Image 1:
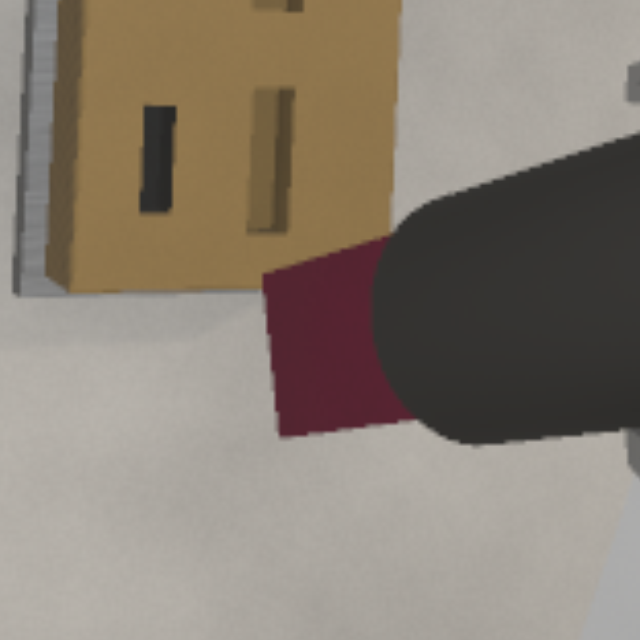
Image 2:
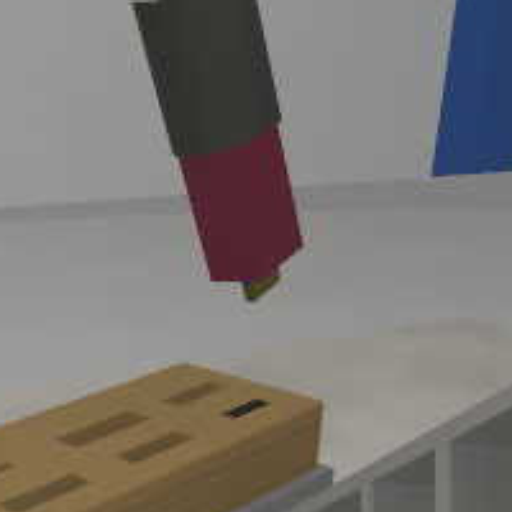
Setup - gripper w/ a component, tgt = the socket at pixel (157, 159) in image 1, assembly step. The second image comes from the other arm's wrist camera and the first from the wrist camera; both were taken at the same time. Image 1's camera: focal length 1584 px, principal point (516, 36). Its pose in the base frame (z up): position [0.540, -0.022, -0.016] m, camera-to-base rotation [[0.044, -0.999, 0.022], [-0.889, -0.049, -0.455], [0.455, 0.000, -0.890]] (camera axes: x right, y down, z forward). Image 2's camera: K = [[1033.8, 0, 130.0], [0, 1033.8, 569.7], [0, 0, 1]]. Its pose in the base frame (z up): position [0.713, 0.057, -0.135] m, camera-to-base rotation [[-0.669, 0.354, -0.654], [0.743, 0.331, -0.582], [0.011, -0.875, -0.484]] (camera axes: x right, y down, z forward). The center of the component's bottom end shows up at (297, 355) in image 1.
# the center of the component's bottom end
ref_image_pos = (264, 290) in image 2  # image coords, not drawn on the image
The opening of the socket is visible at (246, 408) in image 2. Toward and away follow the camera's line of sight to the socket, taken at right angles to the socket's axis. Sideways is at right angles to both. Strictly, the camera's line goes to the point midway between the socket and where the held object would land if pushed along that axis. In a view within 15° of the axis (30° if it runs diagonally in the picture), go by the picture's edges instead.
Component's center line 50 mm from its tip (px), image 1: (553, 300)
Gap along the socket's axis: 20.8 mm
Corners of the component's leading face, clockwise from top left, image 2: (247, 301), (272, 280), (280, 280), (255, 301)
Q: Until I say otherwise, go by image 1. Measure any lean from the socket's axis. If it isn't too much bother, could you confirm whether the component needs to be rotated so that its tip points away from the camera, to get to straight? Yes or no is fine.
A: Yes
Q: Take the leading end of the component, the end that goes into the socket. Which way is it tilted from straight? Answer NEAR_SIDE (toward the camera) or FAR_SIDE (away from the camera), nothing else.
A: NEAR_SIDE
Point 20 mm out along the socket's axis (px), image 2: (252, 322)
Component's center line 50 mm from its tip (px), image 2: (211, 73)
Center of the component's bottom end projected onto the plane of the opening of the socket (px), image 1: (244, 327)
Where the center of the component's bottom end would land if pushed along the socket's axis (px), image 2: (258, 374)
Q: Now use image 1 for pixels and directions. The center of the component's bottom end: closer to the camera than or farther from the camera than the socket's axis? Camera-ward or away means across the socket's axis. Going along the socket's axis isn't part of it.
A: Farther
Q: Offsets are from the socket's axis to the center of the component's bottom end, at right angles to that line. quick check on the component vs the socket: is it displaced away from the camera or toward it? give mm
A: away from the camera, 20.0 mm
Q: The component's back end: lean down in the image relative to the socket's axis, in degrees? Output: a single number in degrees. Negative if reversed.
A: -18
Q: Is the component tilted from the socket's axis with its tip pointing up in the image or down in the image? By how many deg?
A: Down, 18°
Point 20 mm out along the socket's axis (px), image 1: (201, 171)
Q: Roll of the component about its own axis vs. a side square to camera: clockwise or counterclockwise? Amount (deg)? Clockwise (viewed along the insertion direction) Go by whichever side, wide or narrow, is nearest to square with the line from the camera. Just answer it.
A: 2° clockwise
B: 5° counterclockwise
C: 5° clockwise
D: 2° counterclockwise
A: C
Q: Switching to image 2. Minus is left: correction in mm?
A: -2.2 mm
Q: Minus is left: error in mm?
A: 2.2 mm
